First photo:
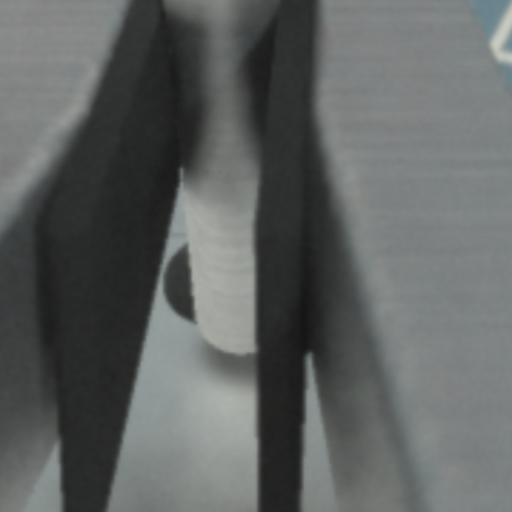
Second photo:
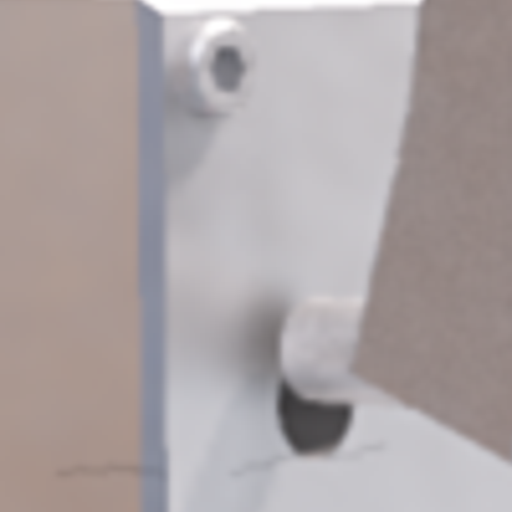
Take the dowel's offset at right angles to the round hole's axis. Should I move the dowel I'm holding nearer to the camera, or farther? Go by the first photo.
I should move it farther.

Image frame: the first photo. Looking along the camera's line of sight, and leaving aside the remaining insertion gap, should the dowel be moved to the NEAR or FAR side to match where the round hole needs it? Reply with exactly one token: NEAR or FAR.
FAR

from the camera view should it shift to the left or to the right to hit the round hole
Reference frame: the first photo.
to the left

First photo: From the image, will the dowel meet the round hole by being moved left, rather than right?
Yes
